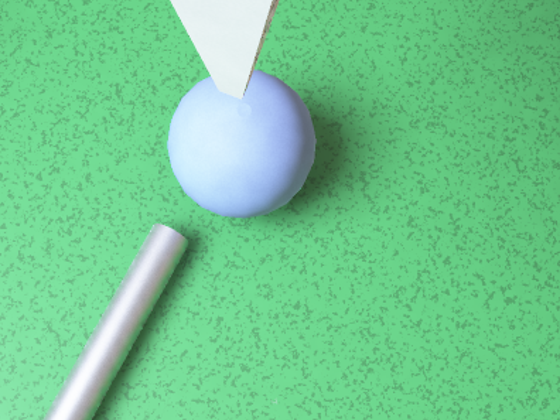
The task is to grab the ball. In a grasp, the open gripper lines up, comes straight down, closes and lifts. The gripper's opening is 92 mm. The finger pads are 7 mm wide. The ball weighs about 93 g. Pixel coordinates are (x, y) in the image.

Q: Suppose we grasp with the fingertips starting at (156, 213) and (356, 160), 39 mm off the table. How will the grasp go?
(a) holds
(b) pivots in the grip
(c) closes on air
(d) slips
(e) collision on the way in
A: d
